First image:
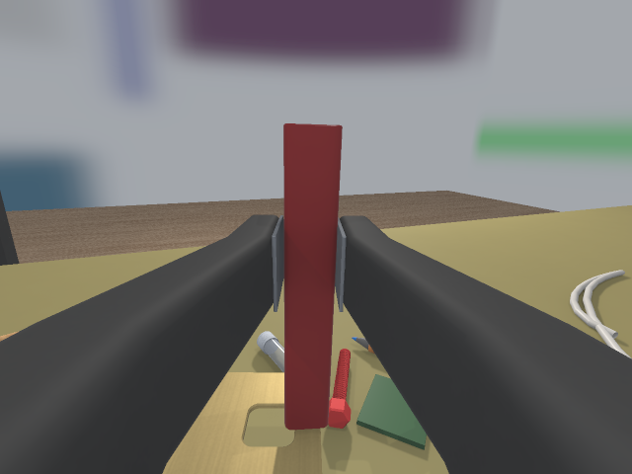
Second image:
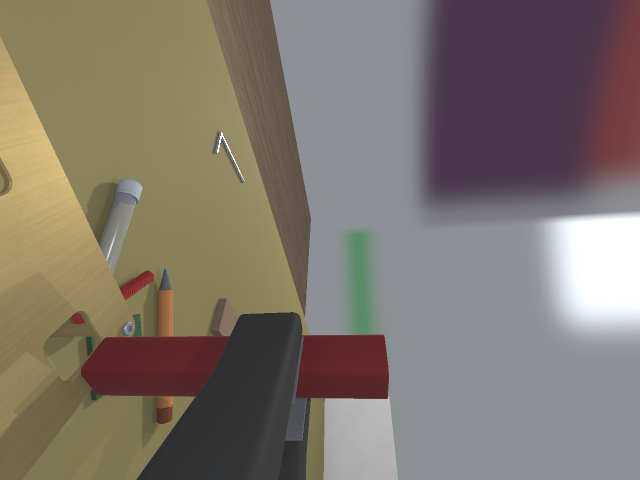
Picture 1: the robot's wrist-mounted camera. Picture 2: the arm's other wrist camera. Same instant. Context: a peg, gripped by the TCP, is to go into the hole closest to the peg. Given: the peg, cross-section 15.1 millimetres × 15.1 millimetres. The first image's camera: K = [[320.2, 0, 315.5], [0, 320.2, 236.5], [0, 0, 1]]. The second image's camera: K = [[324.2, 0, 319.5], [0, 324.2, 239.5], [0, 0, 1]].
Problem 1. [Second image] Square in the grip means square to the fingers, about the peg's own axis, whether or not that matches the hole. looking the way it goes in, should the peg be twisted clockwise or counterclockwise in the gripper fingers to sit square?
clockwise

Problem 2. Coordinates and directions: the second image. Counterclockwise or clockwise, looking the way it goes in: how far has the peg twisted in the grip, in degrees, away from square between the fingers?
counterclockwise, 5 degrees

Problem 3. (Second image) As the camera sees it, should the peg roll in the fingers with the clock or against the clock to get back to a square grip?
with the clock

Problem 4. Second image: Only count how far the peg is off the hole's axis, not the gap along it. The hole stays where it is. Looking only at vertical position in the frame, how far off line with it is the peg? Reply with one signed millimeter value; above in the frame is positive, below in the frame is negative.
-6.5 mm

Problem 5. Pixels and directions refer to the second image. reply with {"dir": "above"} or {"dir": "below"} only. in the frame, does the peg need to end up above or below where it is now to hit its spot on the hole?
{"dir": "above"}

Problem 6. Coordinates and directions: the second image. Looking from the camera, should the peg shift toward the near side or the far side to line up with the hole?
Near side

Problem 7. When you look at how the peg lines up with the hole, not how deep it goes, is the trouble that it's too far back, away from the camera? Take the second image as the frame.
Yes

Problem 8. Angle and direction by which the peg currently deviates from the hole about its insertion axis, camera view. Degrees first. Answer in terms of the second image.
5° counterclockwise

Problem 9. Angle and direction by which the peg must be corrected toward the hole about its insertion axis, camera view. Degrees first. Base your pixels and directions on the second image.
5° clockwise

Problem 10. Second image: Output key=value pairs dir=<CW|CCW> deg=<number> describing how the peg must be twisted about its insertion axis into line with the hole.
dir=CW deg=5
